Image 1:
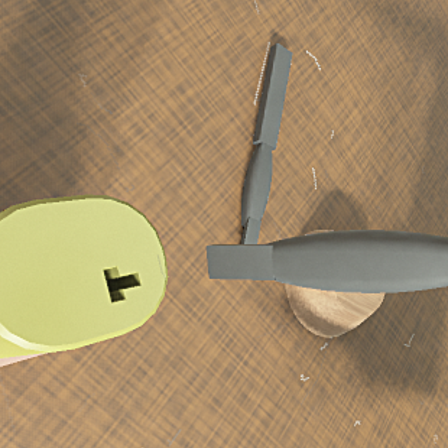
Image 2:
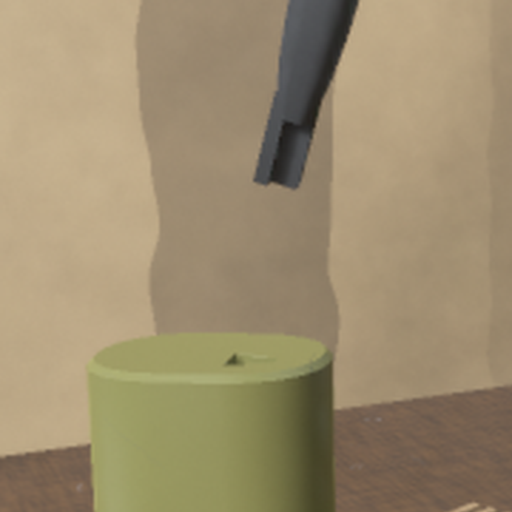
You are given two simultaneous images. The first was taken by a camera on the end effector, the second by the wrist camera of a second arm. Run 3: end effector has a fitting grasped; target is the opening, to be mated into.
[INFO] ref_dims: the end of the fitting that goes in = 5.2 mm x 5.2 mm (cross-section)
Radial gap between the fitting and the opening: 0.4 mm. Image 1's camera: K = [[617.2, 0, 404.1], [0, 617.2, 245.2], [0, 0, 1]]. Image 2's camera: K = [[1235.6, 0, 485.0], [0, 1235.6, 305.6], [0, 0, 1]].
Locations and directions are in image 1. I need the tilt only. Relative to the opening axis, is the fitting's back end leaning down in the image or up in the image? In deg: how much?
12° down
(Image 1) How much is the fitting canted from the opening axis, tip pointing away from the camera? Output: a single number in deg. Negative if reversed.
-18
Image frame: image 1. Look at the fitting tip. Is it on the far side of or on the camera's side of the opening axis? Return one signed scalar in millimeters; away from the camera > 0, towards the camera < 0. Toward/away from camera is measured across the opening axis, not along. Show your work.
Image 1: tip at (217, 259), opening at (124, 282)
Image 2: tip at (278, 182), opening at (252, 359)
Let g be the gap along the axis, d the offset away from image 1's camera, and s the offset downward in image 1
s ≈ 0.1 mm
In image 1 it looks 13.7 mm out along the axis: 0.45 g + 0.89 d = 13.7
In image 2 it looks 21.8 mm out along the axis: 0.97 g - 0.05 d - 0.23 s = 21.8
Solving: g = 22.7 mm, d = 3.9 mm
So: +3.9
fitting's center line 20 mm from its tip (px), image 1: (331, 260)
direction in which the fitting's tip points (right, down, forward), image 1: [-0.94, 0.00, 0.34]
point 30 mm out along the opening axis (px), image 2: (244, 122)
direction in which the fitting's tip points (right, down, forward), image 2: [-0.30, 0.87, 0.40]
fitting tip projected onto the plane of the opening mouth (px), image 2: (283, 360)
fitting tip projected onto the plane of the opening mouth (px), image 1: (145, 277)
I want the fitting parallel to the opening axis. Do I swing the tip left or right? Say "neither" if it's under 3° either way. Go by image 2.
right
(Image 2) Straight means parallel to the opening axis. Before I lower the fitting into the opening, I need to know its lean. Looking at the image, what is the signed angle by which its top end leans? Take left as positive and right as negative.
-14°
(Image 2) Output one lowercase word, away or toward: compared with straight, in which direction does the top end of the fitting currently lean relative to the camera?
toward
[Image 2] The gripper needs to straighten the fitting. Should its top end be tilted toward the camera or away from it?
away
